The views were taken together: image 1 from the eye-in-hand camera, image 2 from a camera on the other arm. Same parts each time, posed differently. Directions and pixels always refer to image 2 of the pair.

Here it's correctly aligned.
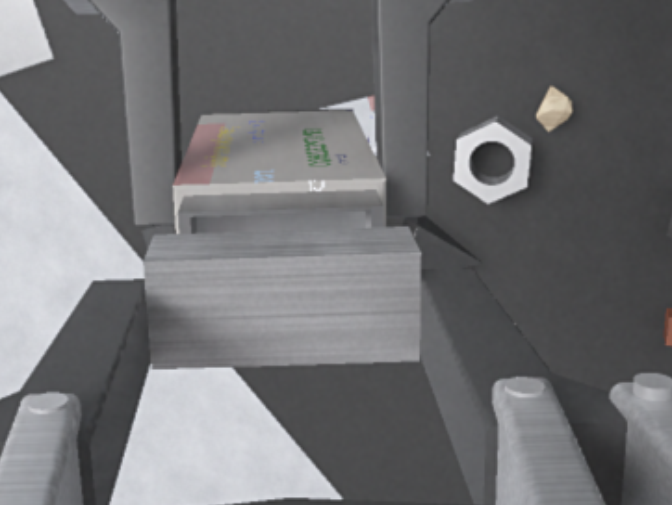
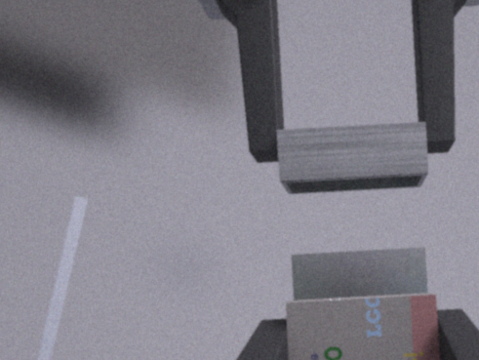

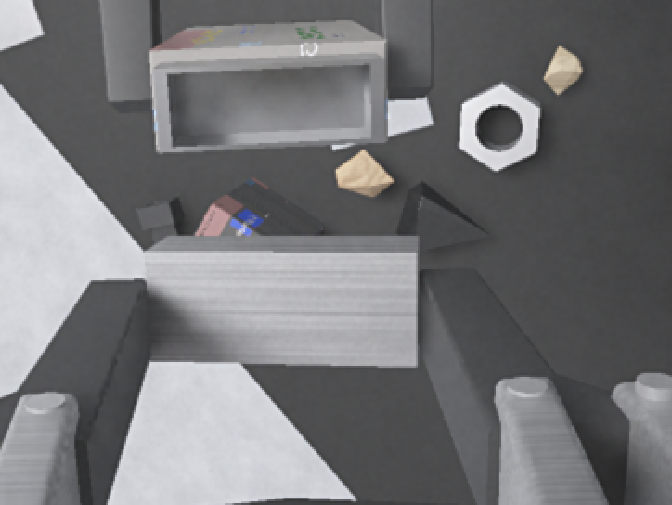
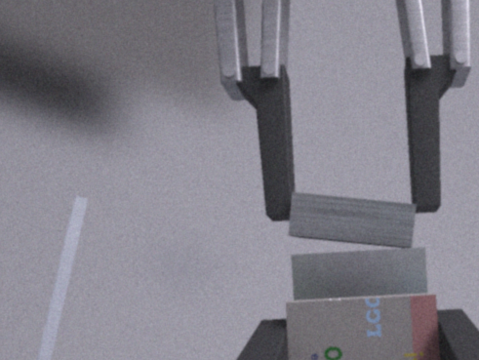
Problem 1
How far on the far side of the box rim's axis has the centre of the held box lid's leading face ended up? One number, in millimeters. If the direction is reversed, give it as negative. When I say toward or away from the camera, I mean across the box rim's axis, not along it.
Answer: 31.9

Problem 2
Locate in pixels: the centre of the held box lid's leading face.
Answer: (350, 242)

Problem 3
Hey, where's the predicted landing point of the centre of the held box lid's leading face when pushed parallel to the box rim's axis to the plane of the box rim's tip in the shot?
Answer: (351, 261)

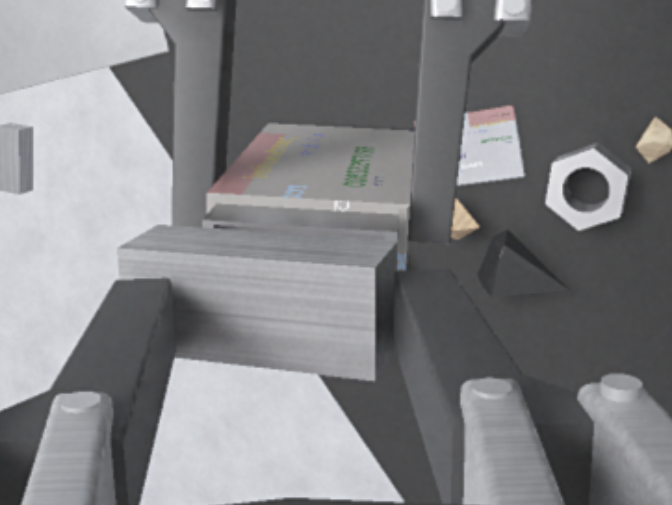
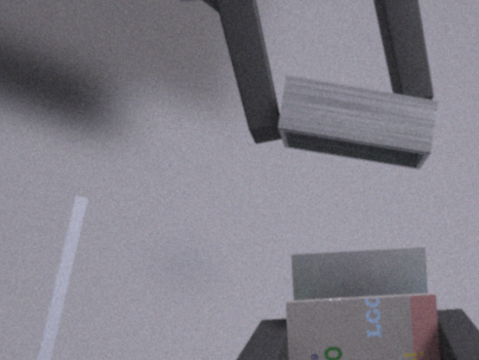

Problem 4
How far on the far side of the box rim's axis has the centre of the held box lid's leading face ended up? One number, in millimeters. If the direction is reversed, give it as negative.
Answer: -5.6

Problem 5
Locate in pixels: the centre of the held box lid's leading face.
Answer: (353, 150)

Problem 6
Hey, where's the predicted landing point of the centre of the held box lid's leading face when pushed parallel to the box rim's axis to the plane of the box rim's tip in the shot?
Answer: (359, 251)

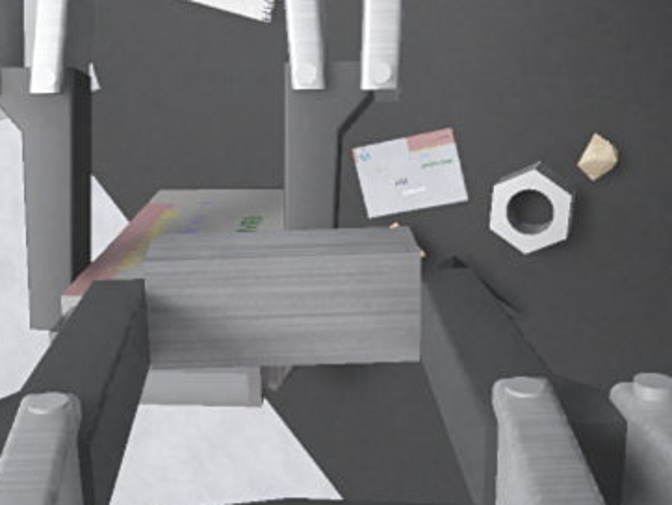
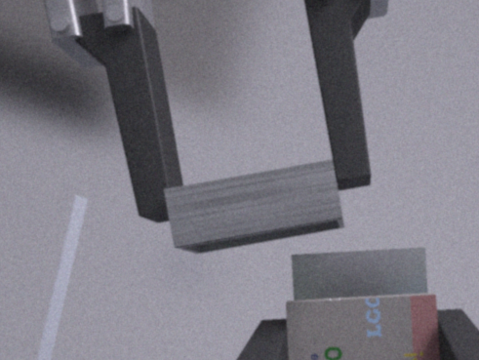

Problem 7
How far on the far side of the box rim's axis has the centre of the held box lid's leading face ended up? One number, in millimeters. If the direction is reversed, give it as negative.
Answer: -17.6

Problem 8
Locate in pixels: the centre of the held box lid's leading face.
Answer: (265, 237)

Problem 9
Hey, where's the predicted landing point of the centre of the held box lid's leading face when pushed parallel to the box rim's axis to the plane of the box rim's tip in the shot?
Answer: (266, 251)

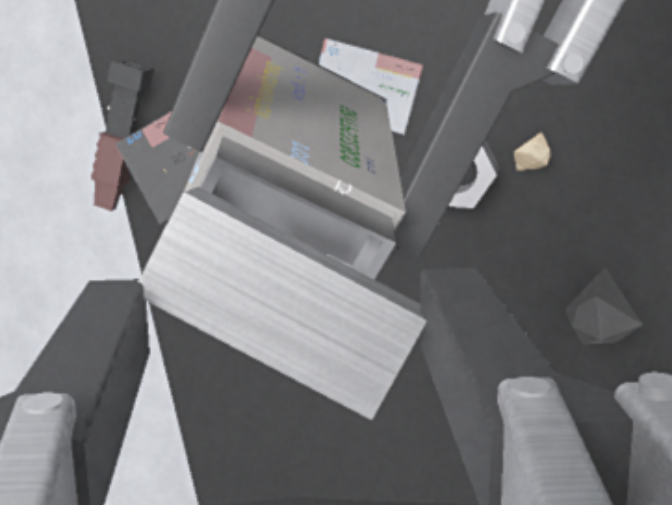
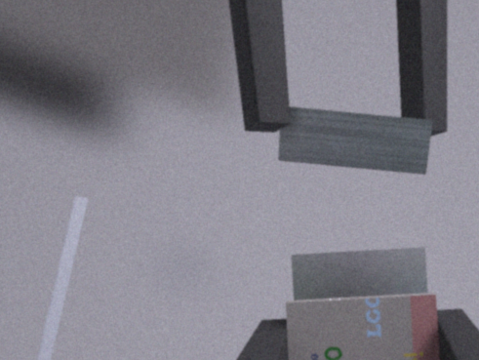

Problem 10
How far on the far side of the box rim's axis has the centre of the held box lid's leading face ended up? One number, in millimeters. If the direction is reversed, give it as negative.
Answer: 0.2

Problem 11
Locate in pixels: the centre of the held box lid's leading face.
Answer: (353, 167)

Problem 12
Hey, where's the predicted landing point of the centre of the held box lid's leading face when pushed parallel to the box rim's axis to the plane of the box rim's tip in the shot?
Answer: (358, 253)
